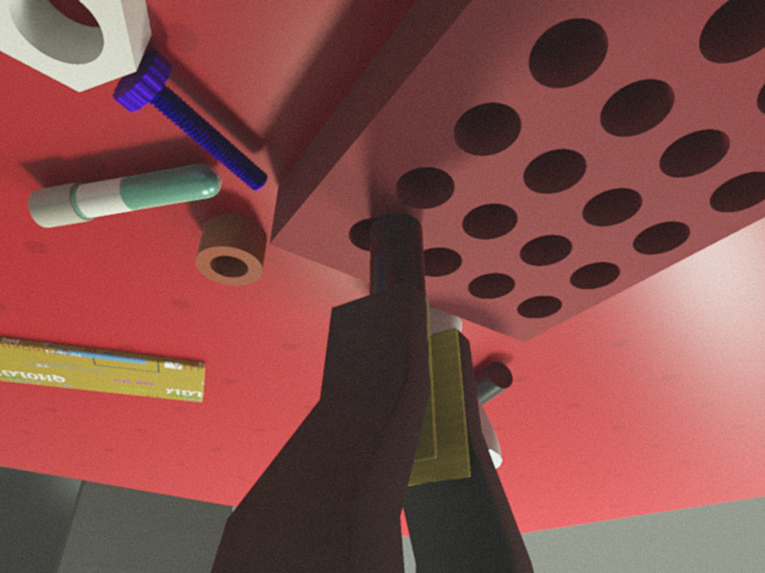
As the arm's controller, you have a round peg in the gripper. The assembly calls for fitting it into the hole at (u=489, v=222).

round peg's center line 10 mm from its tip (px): [396, 261]
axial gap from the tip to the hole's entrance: 2 mm
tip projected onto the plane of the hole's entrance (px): [396, 224]
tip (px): [396, 230]
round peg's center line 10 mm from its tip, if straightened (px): [396, 261]
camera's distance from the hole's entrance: 14.2 cm
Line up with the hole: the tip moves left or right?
right
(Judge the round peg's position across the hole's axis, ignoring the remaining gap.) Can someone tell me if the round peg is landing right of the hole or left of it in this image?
It's landing left of it.
